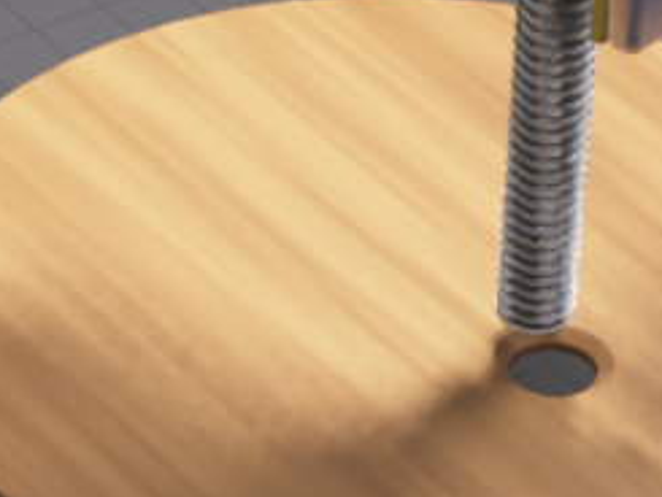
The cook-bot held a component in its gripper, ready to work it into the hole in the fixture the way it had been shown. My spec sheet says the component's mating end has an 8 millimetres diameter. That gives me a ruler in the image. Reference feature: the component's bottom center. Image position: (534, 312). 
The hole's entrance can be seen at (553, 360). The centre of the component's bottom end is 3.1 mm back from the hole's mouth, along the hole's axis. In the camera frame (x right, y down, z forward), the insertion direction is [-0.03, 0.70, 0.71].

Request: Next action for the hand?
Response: Swing the component's upper end 4° away from the camera, pivoting on its bottom. Move the component 2.3 mm right and 3.5 mm toward the camera. Then guide it straight in.
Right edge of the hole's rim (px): (599, 363)
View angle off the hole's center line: 54°
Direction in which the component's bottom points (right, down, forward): [-0.04, 0.65, 0.76]
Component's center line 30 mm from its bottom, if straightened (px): (552, 48)
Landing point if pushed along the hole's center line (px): (532, 337)
